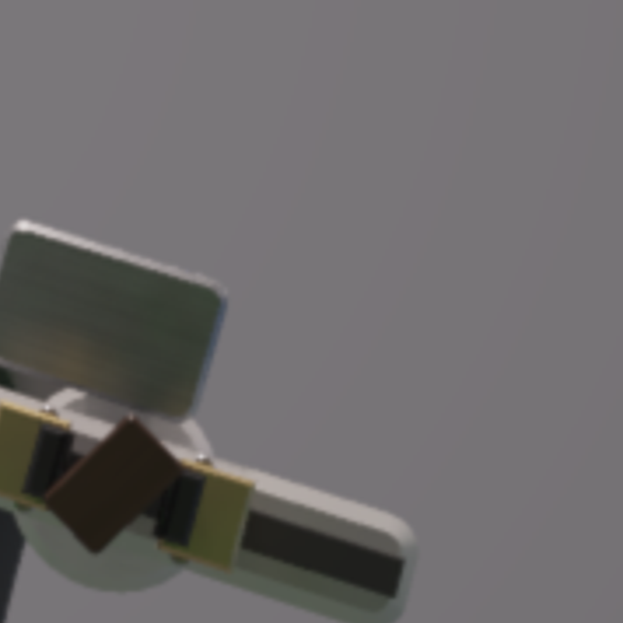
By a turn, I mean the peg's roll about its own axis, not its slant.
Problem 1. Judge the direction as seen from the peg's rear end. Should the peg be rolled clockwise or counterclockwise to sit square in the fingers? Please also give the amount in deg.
Clockwise, 29°

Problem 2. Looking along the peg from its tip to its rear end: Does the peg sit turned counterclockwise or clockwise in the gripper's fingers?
Clockwise

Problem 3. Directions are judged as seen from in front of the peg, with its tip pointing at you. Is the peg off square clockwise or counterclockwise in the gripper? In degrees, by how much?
Clockwise, 29°
